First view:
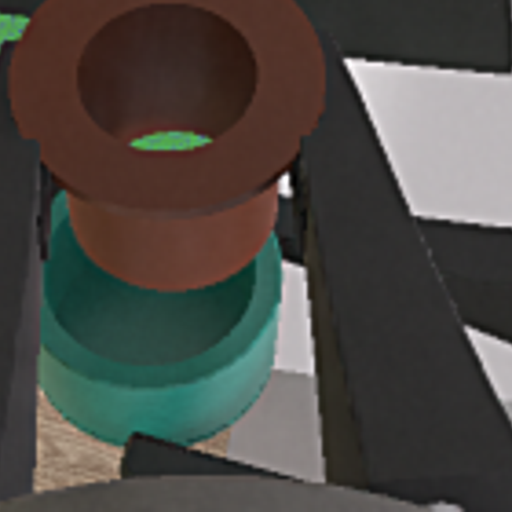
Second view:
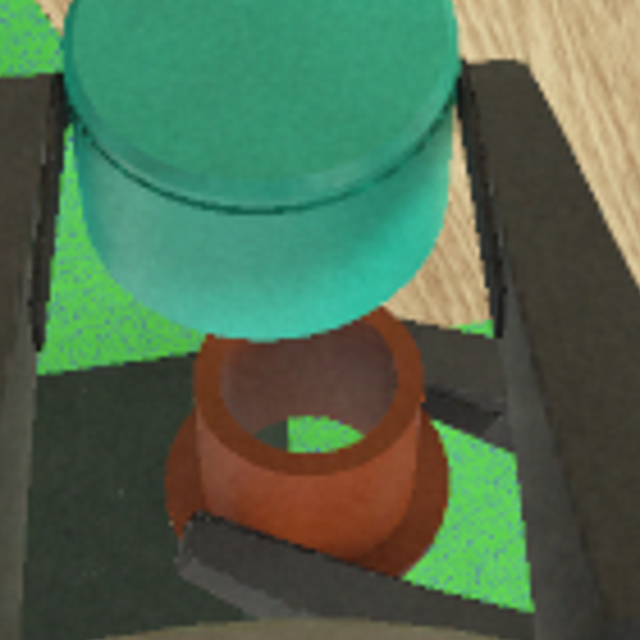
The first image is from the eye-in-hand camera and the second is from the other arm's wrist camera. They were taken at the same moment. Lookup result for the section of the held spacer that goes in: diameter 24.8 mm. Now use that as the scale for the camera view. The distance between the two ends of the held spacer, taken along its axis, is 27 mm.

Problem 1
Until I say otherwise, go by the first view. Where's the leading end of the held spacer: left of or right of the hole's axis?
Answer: right

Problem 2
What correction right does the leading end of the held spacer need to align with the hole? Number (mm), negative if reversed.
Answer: -3

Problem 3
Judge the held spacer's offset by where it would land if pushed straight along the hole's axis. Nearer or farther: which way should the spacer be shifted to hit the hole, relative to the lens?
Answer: Farther

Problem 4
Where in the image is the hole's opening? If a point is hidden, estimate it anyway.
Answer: (149, 270)

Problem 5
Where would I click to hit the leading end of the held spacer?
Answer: (173, 199)

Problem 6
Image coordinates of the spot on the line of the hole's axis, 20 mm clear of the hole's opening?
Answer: (145, 199)

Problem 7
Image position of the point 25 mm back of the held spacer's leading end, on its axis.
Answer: (167, 83)

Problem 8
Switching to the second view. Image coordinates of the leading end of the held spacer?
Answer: (308, 376)

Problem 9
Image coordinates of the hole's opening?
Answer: (264, 188)

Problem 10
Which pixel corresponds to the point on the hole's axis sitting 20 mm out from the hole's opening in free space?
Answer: (267, 297)

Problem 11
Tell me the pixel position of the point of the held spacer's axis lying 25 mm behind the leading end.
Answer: (307, 478)

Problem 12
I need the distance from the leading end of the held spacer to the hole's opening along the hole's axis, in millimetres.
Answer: 29 mm

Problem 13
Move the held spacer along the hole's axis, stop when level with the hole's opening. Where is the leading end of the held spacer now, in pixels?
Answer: (308, 226)

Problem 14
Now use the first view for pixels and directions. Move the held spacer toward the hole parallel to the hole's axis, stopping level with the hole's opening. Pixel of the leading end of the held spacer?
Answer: (176, 304)
